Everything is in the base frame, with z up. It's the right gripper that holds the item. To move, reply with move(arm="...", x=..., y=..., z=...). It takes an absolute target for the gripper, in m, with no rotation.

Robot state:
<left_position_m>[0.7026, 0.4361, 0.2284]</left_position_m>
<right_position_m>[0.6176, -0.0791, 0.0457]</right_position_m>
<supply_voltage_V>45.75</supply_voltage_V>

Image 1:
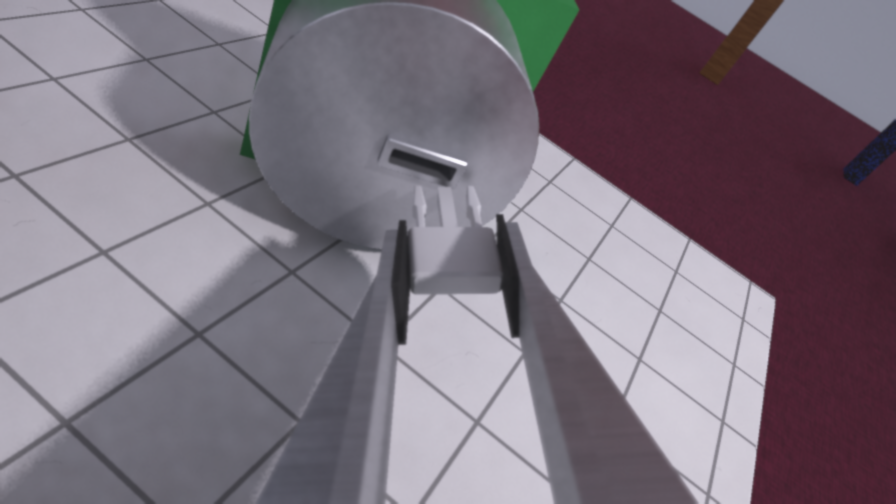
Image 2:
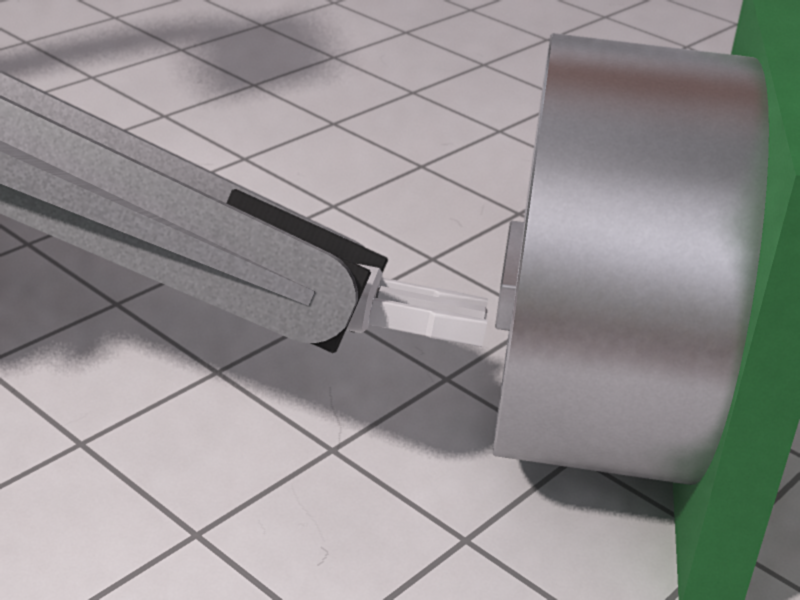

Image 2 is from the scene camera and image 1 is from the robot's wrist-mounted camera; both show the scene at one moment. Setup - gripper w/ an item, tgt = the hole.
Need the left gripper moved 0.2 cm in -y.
move(arm="left", x=0.7026, y=0.4341, z=0.2284)
